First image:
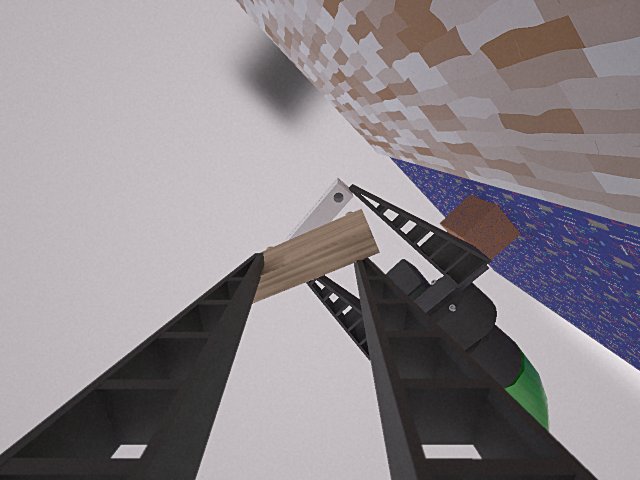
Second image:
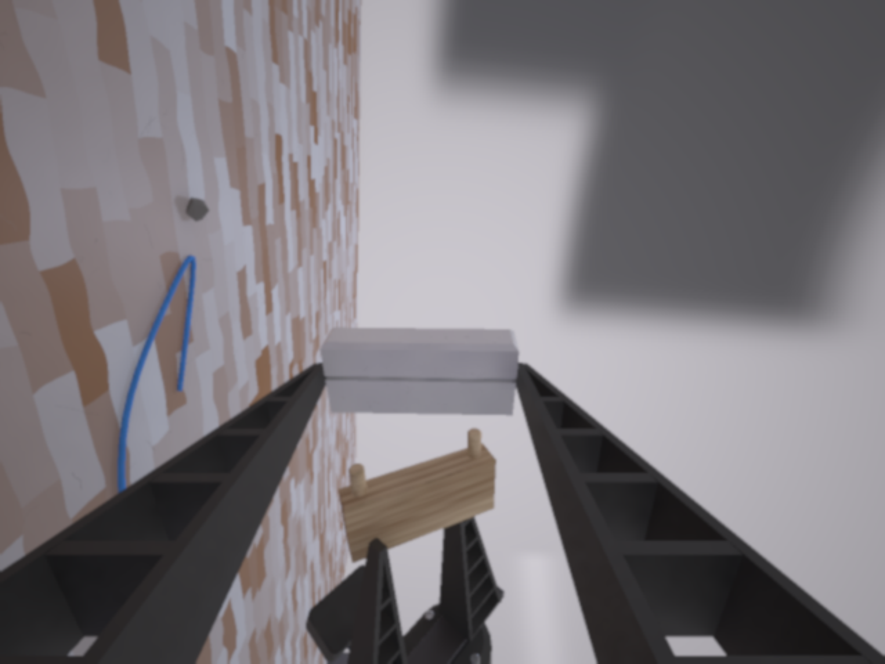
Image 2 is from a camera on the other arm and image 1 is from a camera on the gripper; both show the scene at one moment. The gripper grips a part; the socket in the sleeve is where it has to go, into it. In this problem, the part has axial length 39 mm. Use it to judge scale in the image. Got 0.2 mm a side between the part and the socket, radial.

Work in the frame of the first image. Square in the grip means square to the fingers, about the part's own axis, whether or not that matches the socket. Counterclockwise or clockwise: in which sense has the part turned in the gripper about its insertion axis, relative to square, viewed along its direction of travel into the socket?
Counterclockwise
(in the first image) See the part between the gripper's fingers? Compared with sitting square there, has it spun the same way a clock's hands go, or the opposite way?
It has spun the opposite way to a clock's hands, by 24°.
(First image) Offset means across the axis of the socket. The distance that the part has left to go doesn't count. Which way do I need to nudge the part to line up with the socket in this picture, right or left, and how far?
Right, 1.0 mm
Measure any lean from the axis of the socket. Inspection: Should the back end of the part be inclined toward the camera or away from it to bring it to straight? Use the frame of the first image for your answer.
The back end should be inclined 3° toward the camera.
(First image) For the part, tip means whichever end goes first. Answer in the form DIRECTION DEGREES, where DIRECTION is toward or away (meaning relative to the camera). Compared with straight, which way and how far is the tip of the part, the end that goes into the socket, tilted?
toward 3
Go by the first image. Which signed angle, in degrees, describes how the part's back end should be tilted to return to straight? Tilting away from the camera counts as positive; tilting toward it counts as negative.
-3°
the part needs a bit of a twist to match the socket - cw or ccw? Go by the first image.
ccw
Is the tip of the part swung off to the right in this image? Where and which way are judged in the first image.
No.
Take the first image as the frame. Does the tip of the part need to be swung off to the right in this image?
Yes.
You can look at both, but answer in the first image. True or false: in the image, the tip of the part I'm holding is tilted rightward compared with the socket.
False
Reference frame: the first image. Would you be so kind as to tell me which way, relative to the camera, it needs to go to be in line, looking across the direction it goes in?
Away from the camera
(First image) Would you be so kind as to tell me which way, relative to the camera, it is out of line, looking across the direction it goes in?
Toward the camera
